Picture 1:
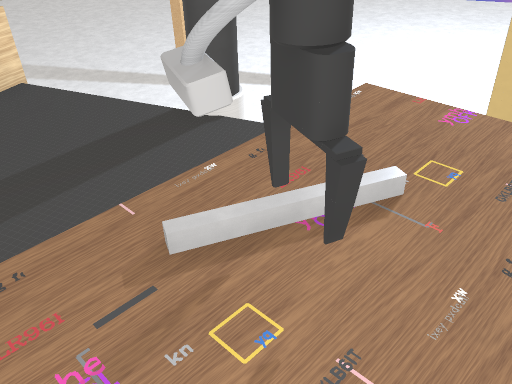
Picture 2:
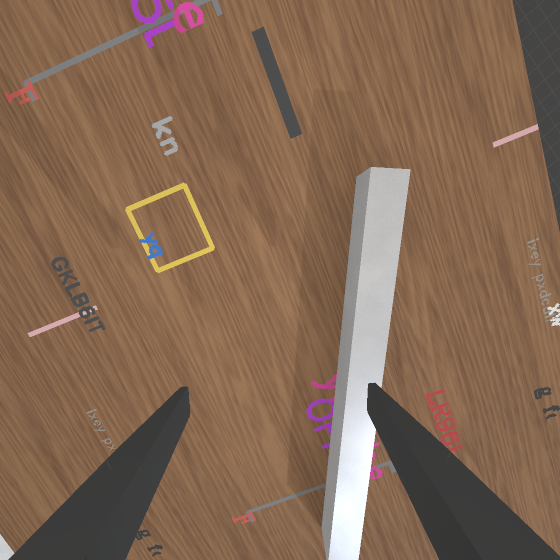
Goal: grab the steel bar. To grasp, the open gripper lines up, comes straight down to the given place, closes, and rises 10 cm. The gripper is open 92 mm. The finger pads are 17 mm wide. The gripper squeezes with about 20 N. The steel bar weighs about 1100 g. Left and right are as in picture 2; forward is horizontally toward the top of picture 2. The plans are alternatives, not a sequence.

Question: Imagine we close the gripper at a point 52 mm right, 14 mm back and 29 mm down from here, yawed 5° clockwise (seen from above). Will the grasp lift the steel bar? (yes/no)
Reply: yes

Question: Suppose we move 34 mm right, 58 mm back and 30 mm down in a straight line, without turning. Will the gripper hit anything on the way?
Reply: No

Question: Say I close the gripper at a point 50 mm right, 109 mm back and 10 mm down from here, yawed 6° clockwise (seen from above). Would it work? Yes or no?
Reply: No

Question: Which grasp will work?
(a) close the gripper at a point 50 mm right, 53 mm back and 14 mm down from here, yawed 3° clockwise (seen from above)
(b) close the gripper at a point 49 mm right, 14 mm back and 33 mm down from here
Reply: (b)

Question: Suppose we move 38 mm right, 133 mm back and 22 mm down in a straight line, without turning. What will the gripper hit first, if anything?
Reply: Nothing

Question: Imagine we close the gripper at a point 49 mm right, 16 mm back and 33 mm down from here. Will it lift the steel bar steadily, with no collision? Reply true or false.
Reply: true

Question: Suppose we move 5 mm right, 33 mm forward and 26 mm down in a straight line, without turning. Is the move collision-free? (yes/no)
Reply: no

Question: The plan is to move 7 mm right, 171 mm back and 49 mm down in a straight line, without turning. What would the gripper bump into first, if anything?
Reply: The steel bar

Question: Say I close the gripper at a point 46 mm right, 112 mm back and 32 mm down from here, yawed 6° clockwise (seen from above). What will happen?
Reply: It swings in the fingers, since they grip too far from its center of mass.
